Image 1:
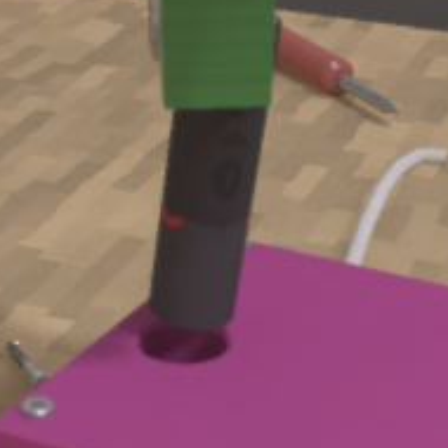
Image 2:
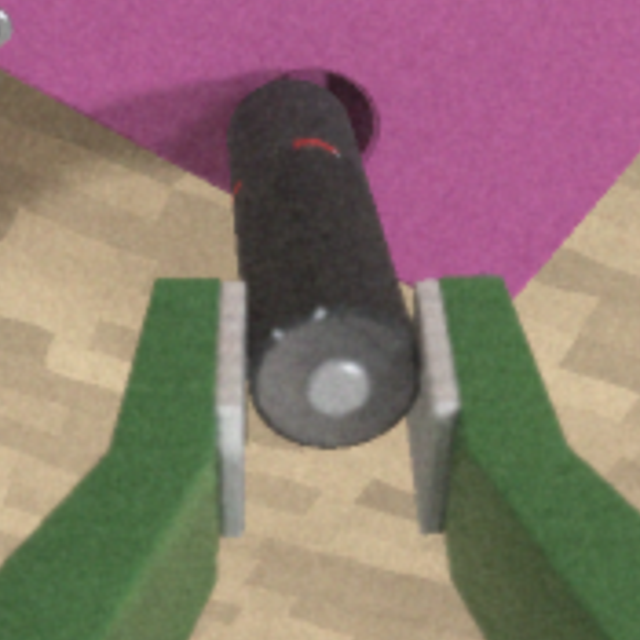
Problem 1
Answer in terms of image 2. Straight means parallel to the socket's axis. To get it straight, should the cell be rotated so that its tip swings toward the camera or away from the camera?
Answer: Toward the camera
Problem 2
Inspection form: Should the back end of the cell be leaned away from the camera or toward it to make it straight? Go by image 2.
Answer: The back end should be leaned 6° away from the camera.
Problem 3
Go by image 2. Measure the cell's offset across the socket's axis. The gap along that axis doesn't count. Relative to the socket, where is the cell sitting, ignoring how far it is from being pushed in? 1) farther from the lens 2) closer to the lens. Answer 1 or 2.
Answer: 2
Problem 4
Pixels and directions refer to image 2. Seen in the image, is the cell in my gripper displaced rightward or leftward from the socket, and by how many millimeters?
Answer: Leftward, 2.7 mm
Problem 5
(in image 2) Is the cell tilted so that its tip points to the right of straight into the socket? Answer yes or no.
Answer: no
